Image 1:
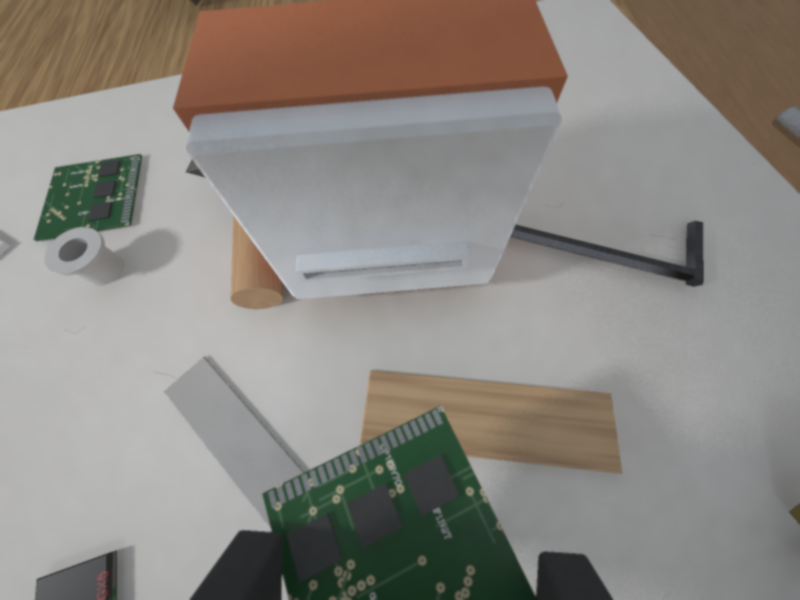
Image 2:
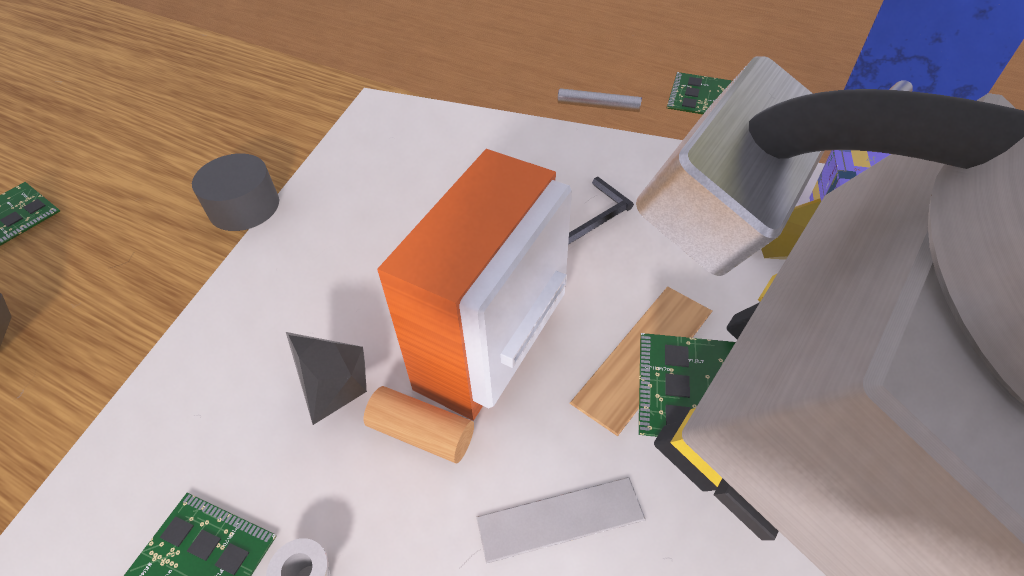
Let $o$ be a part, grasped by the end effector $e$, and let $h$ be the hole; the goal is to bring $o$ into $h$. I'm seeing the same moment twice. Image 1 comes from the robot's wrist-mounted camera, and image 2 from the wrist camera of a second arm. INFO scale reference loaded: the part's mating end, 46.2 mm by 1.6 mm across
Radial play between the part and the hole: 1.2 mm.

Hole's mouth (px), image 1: [384, 269]
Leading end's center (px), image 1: [355, 447]
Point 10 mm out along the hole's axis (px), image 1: [386, 299]
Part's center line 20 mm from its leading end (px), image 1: [389, 537]
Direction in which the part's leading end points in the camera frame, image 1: [-0.42, -0.81, 0.40]
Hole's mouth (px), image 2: [541, 319]
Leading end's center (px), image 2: [639, 380]
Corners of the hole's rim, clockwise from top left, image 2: [565, 278], [565, 284], [514, 363], [514, 358]
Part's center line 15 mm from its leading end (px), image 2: [677, 385]
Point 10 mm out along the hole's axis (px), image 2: [561, 328]
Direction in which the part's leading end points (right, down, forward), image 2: [-0.99, -0.09, 0.13]
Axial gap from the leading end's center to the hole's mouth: 49.0 mm
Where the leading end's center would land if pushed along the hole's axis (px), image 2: [530, 333]
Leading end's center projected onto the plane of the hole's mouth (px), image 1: [351, 270]
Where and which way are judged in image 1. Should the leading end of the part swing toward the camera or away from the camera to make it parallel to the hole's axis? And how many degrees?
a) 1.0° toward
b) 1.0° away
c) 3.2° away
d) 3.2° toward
d
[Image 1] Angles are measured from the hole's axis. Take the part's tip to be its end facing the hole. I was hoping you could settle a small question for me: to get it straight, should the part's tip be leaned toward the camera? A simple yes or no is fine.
Yes
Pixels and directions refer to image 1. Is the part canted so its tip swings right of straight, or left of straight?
Left
